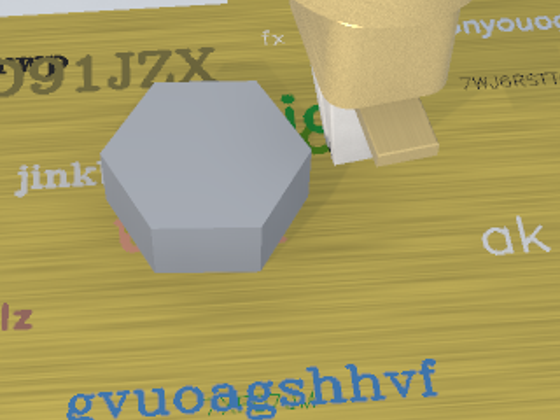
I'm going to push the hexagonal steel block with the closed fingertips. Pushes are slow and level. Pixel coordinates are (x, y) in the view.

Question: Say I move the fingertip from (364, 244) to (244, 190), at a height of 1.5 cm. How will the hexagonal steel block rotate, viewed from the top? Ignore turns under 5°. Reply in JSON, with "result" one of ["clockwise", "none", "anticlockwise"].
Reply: {"result": "none"}
